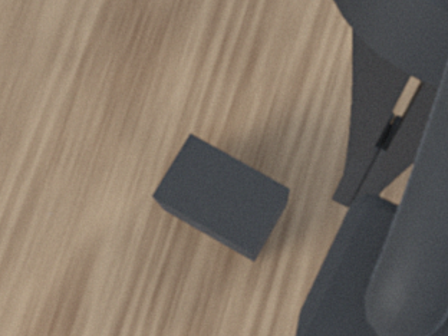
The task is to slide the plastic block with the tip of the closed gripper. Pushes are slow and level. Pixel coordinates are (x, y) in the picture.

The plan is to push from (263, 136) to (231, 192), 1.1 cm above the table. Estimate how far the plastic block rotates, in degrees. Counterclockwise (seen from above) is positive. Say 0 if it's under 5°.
0
